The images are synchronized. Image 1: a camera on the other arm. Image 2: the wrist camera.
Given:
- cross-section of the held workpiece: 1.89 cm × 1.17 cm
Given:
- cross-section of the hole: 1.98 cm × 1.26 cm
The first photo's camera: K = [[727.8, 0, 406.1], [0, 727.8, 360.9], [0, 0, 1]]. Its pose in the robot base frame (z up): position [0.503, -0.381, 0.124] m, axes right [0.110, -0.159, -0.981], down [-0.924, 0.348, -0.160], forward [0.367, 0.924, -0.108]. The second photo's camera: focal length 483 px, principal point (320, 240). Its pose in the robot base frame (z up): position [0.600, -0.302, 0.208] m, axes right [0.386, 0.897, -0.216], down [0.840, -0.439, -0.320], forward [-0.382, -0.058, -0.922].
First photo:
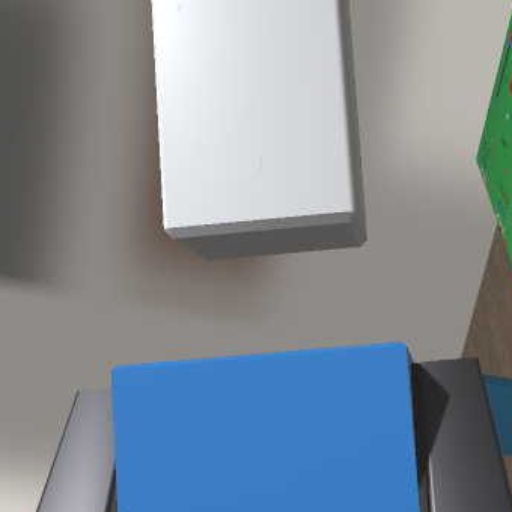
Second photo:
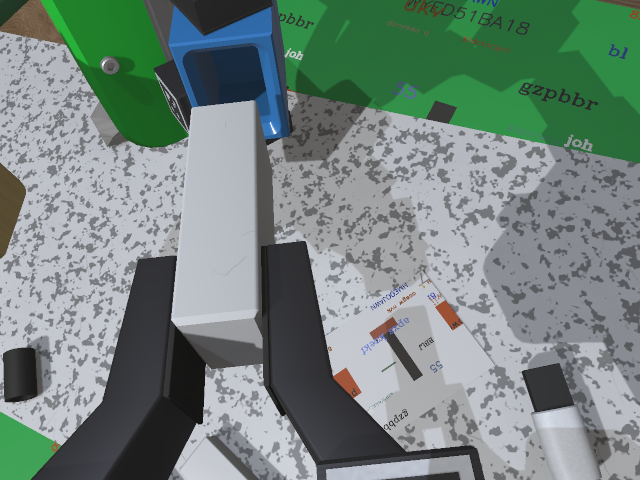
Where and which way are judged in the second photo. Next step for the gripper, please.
It's lined up and straight, so guide it straight in.
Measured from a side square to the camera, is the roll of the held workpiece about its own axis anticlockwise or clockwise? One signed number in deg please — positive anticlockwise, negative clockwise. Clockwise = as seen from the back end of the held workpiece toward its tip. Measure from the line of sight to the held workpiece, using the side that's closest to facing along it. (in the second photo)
+13
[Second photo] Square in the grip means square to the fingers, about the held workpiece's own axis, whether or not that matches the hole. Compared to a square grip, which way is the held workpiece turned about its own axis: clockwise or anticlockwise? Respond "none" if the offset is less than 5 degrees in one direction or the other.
none
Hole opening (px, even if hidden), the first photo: (280, 361)
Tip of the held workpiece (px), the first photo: (272, 242)
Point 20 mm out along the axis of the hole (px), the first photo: (268, 172)
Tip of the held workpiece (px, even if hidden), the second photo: (234, 139)
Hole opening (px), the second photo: (235, 96)
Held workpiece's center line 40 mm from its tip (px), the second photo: (230, 331)
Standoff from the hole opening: 12.4 mm
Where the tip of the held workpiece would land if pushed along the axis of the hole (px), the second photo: (235, 96)
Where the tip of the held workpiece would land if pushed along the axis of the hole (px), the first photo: (280, 361)
